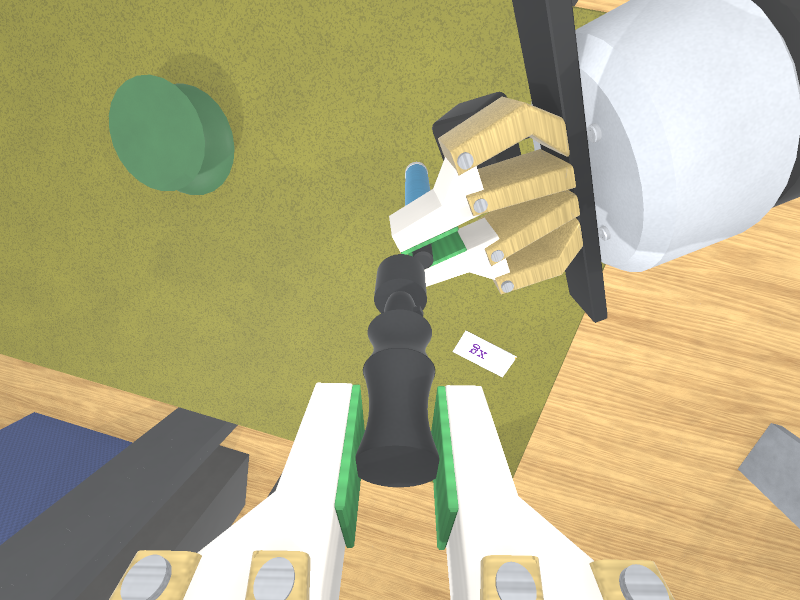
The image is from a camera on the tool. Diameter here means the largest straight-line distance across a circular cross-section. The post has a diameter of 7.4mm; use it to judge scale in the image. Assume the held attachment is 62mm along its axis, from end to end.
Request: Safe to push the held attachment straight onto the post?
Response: Not yet. Move the held attachment 7.6 mm right and 0.9 mm farther from the camera. Then guide it straight on.
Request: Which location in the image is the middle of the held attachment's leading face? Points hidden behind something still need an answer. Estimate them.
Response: (400, 274)
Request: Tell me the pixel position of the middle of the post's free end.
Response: (423, 262)
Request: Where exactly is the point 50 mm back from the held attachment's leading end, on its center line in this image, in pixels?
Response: (398, 409)
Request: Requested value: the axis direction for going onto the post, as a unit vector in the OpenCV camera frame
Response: [0.02, -0.62, 0.79]
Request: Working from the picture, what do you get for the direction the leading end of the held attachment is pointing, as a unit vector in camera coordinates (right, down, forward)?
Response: [0.01, -0.63, 0.78]
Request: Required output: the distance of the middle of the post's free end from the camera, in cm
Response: 11.7 cm
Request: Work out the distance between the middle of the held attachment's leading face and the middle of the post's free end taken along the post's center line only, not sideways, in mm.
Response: 8.6 mm
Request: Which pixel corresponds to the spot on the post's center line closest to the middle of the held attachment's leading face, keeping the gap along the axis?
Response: (424, 275)
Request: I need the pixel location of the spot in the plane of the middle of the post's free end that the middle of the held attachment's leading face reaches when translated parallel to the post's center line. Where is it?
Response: (401, 260)
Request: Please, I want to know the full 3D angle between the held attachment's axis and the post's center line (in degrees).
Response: 1.1°
